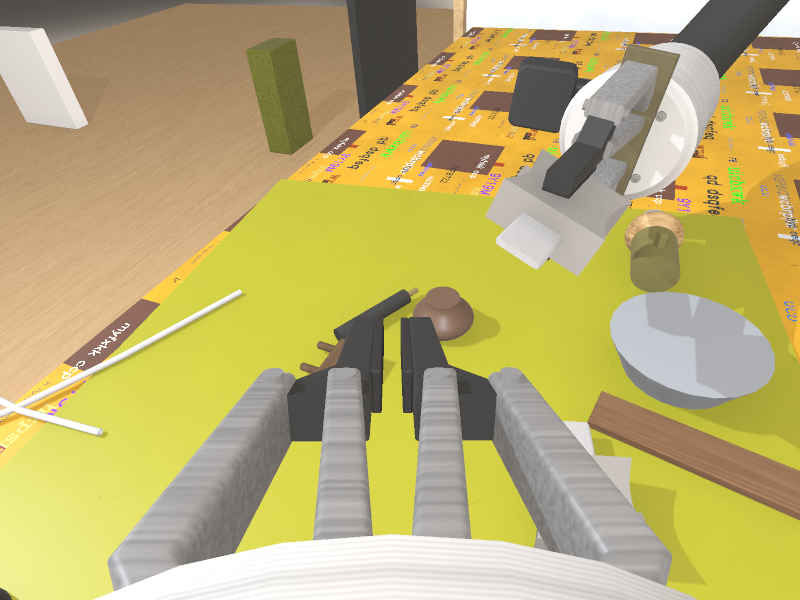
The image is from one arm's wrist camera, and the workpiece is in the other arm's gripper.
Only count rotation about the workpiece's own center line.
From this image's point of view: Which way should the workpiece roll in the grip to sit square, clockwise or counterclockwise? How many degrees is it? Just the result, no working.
Counterclockwise, 13°
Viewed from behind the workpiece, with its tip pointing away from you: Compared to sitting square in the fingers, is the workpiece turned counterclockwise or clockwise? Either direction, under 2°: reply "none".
Counterclockwise
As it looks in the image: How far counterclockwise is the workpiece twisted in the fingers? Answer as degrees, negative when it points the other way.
-13
